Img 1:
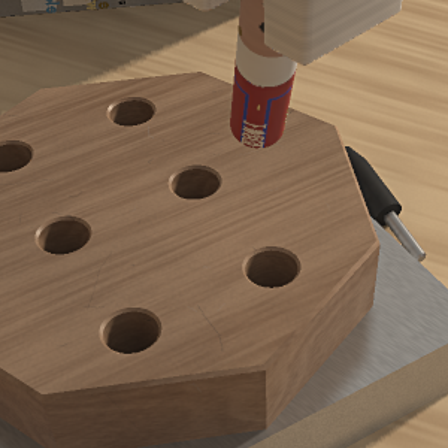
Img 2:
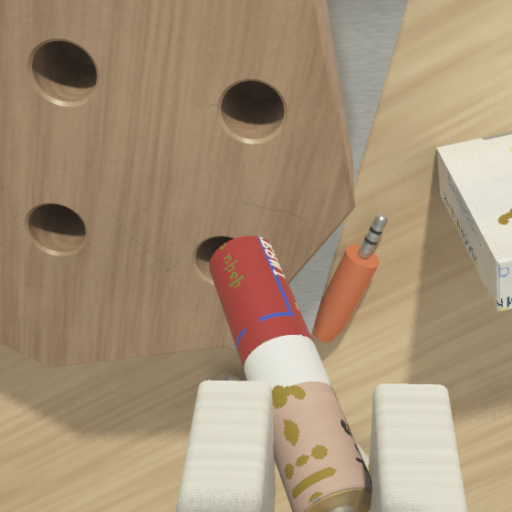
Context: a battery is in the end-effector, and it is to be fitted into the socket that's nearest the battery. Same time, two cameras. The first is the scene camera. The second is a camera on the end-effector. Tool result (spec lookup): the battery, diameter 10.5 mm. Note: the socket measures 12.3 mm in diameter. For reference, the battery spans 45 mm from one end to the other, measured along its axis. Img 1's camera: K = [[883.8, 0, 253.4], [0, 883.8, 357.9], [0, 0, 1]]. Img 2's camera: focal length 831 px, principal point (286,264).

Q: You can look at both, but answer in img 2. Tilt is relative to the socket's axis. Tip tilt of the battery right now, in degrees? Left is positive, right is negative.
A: +21.7°

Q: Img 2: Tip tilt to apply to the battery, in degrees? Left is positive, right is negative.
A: -21.7°

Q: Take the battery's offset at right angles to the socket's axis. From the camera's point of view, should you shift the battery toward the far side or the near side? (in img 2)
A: The near side

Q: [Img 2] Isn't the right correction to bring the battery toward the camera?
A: Yes

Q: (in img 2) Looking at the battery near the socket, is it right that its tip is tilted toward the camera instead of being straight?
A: Yes

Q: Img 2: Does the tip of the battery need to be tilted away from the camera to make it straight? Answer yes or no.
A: yes
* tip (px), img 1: (257,125)
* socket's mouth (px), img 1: (271,266)
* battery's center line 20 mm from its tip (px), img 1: (266,61)
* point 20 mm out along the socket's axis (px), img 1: (270,199)
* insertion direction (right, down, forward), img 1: [0.02, 0.64, 0.77]
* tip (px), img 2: (241,258)
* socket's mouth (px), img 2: (252,112)
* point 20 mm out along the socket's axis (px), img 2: (243,162)
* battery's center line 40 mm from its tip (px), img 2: (327,482)
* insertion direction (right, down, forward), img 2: [0.04, -0.58, 0.81]
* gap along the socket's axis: 4.22 cm
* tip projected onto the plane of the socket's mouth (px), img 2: (260,134)
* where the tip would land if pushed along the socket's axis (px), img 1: (260,280)
